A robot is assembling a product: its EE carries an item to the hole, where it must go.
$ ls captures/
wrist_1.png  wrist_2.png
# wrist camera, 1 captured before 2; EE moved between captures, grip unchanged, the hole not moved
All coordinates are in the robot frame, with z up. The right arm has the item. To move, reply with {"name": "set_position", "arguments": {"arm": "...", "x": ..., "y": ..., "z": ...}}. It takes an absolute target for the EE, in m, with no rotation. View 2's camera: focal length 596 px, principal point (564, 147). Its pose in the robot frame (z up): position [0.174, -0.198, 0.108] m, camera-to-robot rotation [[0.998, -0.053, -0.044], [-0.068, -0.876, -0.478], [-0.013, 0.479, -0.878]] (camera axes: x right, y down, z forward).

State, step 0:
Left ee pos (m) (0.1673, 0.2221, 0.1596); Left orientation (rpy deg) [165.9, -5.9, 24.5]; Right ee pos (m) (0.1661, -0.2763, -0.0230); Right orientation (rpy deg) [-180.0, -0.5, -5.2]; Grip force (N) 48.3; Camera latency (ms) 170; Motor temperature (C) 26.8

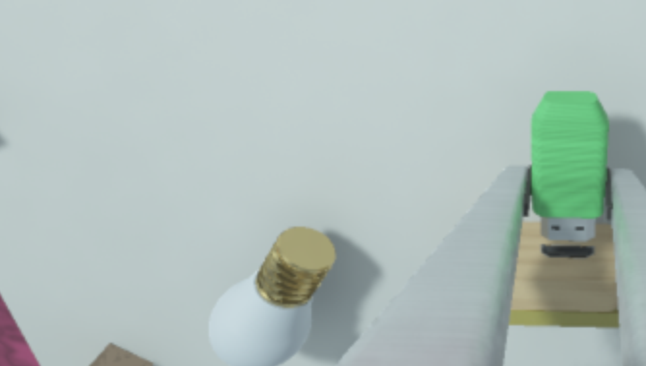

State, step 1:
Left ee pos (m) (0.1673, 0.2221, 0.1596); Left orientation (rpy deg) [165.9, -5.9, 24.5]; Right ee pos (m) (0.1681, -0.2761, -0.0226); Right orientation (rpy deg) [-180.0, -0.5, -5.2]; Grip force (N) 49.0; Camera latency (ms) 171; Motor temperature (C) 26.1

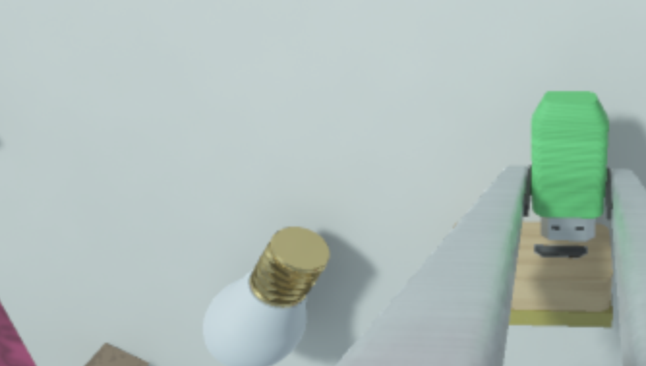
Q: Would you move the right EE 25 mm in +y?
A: {"name": "set_position", "arguments": {"arm": "right", "x": 0.1681, "y": -0.2511, "z": -0.0226}}
